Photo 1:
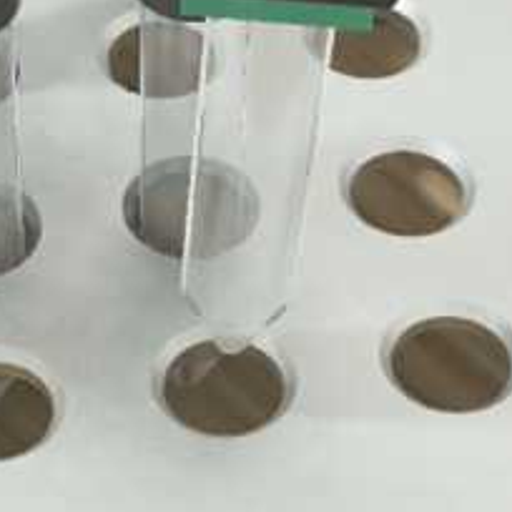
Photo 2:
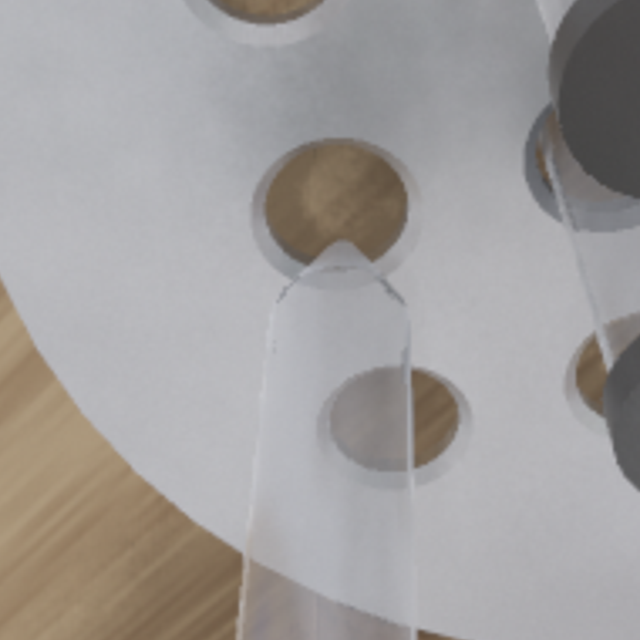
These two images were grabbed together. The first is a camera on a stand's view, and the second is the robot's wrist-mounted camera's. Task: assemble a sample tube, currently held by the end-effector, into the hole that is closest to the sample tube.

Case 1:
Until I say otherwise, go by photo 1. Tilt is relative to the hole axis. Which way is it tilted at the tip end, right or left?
left

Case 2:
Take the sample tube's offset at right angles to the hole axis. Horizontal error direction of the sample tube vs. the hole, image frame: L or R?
R

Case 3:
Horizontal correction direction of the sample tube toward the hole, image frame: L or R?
L

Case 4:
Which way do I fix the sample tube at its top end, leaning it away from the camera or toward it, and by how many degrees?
Away from the camera, 3.2°

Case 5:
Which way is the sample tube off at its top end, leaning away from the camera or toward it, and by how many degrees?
Toward the camera, 3.2°
